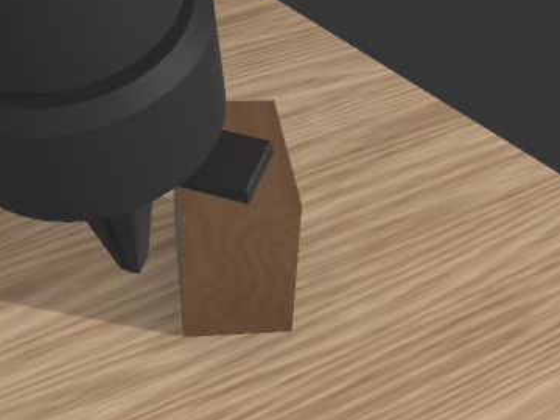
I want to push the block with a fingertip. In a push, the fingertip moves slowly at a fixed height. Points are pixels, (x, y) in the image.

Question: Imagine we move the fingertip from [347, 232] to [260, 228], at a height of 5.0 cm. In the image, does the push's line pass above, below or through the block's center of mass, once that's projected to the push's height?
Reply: Below it

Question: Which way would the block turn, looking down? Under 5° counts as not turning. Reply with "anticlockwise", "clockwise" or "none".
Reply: clockwise
